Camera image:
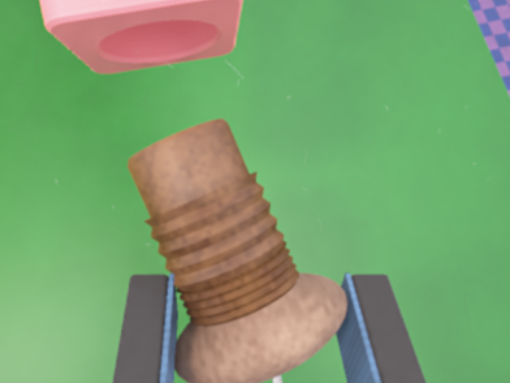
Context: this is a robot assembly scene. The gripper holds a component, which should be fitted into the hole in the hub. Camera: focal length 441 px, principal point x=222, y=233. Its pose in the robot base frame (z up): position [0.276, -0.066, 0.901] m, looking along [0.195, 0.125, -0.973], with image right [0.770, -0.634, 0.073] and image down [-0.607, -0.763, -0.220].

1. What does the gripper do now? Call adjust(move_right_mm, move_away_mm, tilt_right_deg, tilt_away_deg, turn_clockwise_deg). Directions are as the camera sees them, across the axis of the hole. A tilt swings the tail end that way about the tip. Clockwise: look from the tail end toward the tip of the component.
adjust(0.1, -4.2, -14, 2, 0)
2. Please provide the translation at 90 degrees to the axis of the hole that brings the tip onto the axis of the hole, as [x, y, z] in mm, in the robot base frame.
[-0.8, -1.2, 4.0]
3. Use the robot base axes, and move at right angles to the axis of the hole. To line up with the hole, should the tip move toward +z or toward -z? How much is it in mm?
+z, 4.0 mm
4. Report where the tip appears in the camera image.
x=176, y=140
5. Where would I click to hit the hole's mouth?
x=160, y=44
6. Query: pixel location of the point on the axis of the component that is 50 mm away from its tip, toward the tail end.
x=248, y=305
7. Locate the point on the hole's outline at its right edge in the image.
x=217, y=36
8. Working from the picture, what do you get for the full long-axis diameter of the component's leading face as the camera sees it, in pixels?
104 px
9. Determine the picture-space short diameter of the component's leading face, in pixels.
13 px
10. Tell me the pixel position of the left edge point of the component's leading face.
x=128, y=161
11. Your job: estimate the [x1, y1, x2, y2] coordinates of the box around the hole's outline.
[100, 21, 217, 61]
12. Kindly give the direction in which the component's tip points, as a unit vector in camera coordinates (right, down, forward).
[-0.40, -0.91, -0.11]
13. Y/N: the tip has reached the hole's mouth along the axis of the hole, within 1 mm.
No
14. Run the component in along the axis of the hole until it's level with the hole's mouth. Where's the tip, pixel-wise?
x=160, y=49
